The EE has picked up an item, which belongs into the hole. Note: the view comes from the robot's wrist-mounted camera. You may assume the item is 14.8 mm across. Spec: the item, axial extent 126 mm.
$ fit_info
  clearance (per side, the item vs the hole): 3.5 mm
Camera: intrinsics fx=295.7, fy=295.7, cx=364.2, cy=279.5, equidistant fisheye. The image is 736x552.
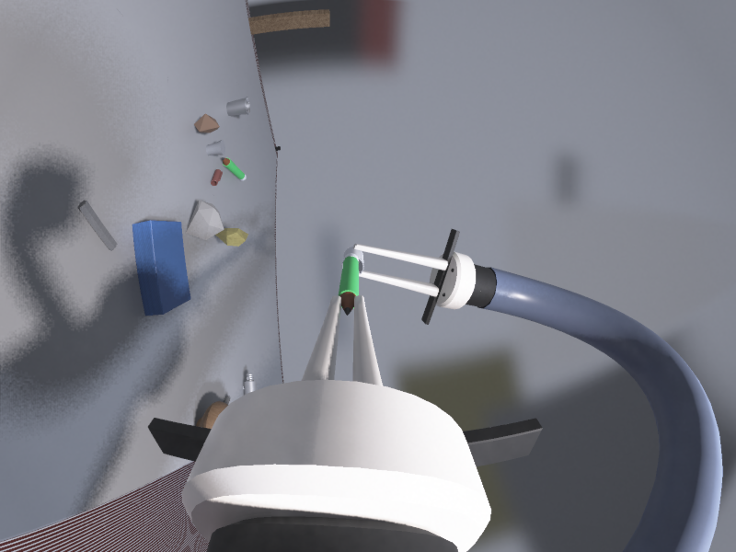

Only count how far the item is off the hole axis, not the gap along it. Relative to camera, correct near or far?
Far
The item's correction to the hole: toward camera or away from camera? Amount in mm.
Away from camera, 12.3 mm.
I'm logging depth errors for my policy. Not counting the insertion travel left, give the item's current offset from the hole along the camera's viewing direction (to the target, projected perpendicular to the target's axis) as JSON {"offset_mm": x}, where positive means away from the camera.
{"offset_mm": -12.3}
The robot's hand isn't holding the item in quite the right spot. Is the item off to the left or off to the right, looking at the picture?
It's off to the left.
